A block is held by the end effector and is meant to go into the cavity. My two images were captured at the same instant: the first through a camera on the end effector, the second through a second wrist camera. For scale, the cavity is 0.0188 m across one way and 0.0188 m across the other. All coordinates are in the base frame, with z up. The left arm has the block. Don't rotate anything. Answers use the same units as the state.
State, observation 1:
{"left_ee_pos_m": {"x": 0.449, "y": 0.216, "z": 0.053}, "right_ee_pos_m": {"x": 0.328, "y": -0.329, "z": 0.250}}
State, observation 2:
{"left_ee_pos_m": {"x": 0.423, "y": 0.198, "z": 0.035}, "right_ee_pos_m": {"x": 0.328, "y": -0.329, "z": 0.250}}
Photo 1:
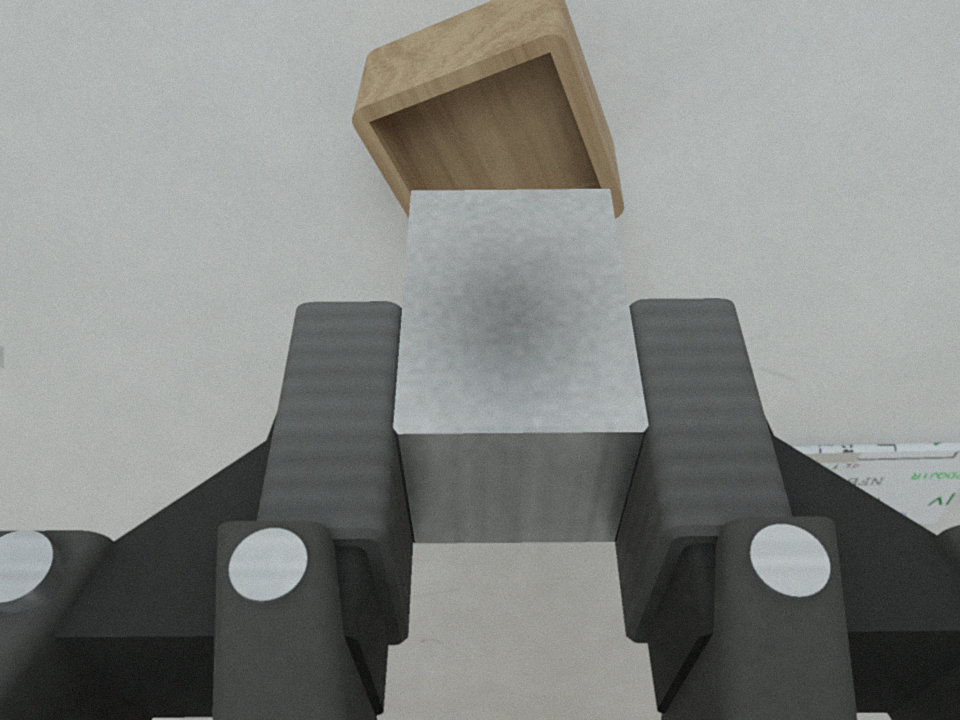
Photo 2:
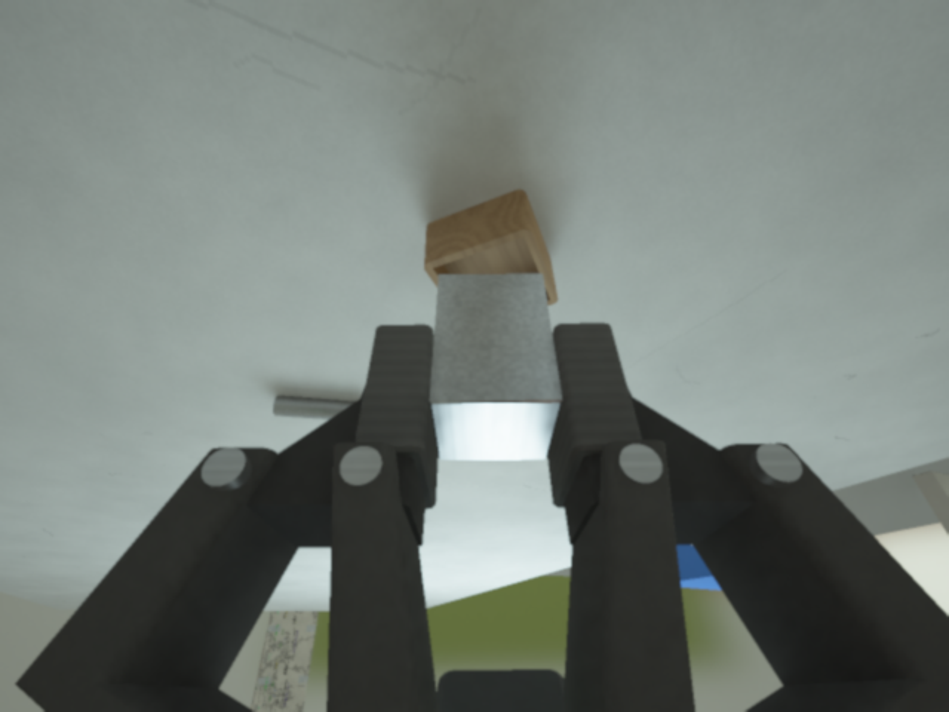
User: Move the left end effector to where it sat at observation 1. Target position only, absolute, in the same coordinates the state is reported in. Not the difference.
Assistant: {"x": 0.449, "y": 0.216, "z": 0.053}
